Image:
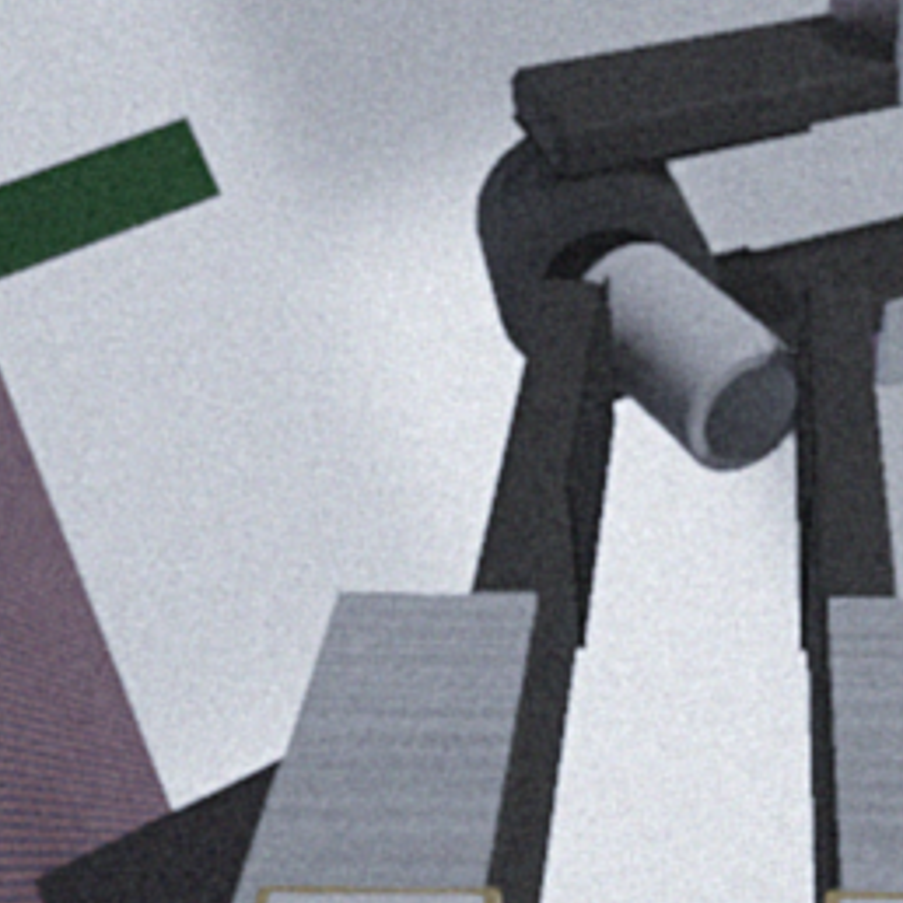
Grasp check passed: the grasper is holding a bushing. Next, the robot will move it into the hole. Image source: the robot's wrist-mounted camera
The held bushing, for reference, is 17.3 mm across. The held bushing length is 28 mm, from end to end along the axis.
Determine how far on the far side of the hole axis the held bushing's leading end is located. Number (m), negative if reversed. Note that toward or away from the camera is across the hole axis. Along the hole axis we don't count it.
-0.006
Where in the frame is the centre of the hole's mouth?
(608, 292)
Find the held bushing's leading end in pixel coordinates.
(629, 305)
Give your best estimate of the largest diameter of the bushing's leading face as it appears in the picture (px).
133 px
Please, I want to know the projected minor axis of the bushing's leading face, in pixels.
99 px
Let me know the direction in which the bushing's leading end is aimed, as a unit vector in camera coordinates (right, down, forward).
[-0.57, -0.46, 0.68]
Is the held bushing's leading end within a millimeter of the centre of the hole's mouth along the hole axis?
no
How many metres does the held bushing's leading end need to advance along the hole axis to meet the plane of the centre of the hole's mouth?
0.014 m
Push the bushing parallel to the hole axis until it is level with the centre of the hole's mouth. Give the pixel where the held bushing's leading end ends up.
(607, 252)
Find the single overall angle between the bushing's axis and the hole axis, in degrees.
17.9°
